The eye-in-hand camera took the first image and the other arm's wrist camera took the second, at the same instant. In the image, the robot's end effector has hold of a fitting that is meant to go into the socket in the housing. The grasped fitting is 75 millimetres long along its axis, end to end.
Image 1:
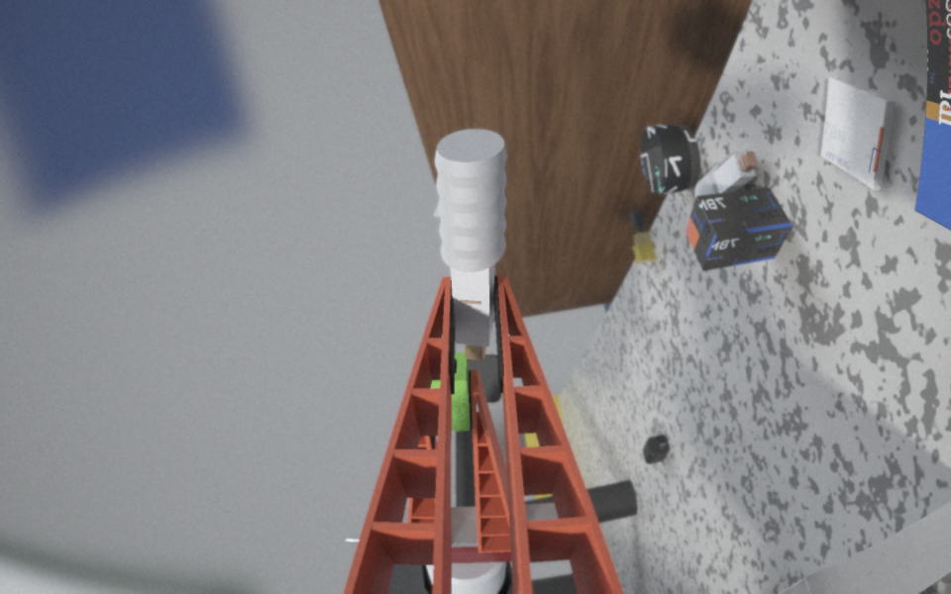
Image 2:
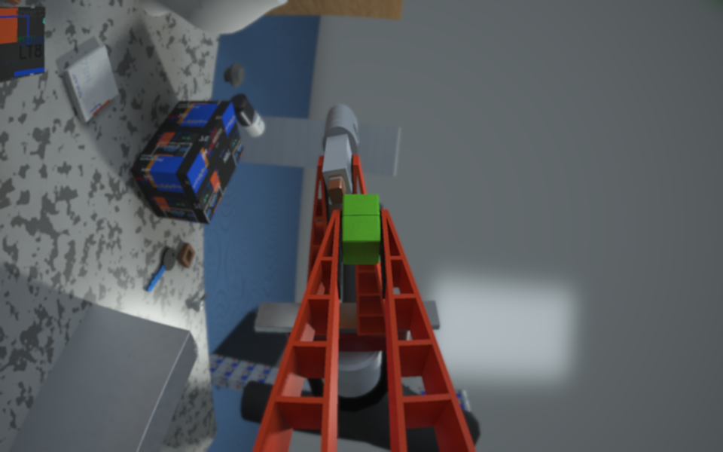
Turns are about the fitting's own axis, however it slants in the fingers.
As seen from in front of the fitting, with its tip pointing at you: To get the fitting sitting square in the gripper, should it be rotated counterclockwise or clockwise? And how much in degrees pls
9° clockwise
